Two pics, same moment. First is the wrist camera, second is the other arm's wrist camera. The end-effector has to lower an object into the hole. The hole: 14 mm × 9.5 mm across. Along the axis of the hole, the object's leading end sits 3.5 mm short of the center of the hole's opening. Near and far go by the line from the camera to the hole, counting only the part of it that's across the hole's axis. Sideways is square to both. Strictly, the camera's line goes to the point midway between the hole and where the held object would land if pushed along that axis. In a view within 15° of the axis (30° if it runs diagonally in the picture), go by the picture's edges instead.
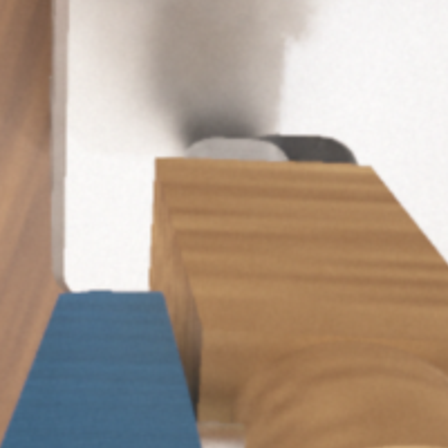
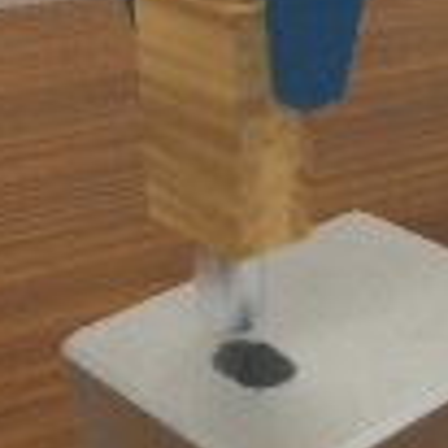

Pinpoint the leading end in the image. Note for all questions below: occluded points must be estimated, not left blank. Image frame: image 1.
(231, 167)
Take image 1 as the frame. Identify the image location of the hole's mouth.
(295, 175)
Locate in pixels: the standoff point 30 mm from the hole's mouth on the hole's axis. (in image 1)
(370, 322)
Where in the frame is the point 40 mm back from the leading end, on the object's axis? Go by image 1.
(322, 365)
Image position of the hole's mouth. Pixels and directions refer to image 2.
(252, 363)
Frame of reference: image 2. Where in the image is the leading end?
(229, 317)
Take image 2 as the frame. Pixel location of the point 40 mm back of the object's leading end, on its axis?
(224, 48)
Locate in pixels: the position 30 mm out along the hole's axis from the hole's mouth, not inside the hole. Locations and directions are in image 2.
(242, 171)
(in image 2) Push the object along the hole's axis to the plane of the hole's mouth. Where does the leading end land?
(231, 337)
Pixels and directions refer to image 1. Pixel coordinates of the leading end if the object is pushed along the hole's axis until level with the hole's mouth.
(226, 154)
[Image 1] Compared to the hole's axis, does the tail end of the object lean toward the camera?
yes
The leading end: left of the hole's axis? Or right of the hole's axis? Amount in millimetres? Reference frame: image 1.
left, 6 mm
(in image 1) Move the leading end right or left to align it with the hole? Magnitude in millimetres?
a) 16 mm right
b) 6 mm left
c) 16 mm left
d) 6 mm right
d
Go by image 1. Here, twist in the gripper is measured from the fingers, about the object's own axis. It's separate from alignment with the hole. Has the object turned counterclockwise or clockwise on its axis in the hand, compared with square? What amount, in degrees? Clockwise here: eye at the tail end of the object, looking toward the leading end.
0°
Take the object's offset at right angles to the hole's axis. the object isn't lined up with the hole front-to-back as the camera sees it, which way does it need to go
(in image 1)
back, away from the camera
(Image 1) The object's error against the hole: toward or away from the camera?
Toward
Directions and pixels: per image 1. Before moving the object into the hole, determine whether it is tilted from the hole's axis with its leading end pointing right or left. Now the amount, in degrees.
left, 1°
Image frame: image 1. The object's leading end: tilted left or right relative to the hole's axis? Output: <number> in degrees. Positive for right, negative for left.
-1
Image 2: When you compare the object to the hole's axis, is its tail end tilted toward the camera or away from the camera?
away
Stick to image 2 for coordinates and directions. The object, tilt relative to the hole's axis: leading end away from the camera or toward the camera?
toward
